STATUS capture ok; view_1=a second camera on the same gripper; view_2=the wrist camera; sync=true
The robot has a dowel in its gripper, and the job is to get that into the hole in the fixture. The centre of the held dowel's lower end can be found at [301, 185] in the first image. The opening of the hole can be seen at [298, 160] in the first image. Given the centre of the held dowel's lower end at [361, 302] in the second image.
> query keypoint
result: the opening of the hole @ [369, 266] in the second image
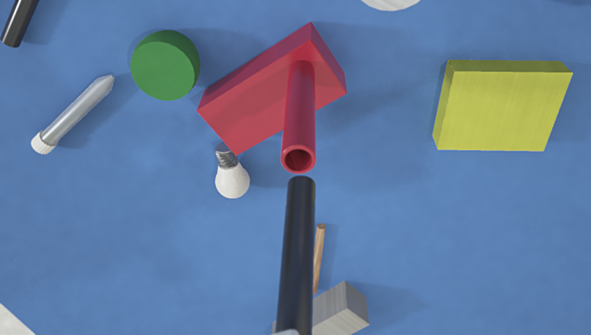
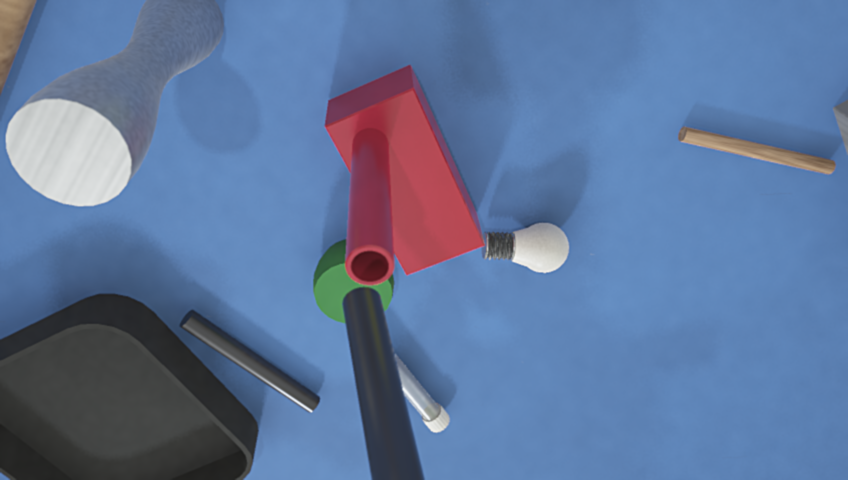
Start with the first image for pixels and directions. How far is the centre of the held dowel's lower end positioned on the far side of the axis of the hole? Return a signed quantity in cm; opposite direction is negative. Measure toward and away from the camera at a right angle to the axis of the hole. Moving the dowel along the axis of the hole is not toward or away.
-0.21
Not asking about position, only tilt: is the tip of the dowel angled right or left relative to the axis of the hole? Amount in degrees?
right, 1°
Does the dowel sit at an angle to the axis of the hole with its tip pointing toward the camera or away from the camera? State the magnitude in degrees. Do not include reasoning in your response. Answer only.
toward, 9°
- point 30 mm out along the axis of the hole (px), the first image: [296, 217]
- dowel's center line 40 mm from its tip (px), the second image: [390, 441]
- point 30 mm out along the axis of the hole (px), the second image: [369, 345]
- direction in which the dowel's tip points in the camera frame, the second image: [-0.21, -0.57, 0.79]
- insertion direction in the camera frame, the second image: [-0.06, -0.54, 0.84]
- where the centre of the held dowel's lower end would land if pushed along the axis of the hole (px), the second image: [362, 261]
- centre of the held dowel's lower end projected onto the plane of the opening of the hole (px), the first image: [302, 155]
